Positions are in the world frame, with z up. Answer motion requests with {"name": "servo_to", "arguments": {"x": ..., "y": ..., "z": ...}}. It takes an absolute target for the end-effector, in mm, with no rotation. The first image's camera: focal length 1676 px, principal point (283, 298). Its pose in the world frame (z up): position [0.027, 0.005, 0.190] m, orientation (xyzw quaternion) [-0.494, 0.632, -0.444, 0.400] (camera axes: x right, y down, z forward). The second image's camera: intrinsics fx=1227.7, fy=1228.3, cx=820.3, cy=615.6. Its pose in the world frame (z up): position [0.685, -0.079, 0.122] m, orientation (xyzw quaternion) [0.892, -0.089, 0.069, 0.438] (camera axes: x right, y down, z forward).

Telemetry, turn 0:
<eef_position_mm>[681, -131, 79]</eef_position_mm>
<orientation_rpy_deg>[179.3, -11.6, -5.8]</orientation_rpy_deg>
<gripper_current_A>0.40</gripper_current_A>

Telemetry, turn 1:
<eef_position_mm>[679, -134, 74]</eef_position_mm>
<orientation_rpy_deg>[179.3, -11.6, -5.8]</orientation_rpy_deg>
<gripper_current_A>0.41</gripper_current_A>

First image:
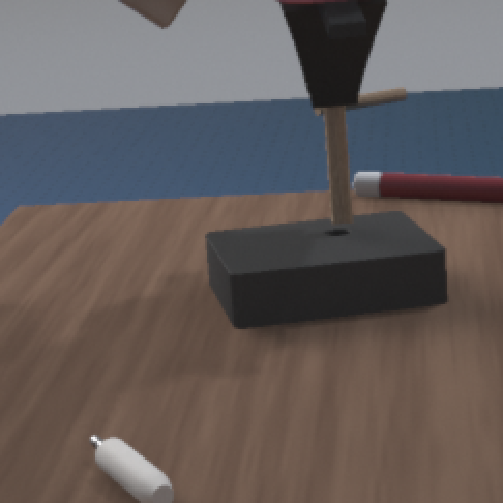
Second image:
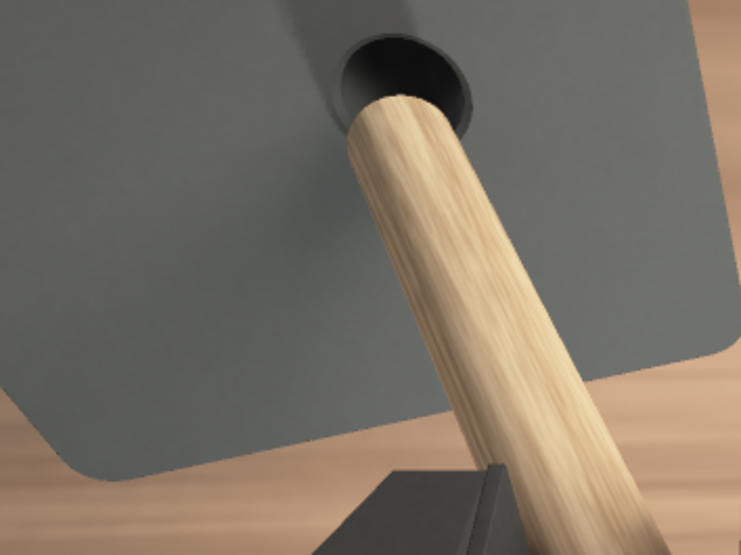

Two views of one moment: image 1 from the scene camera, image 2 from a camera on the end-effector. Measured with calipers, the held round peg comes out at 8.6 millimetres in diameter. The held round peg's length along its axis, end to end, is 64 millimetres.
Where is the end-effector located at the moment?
[679, -134, 74]
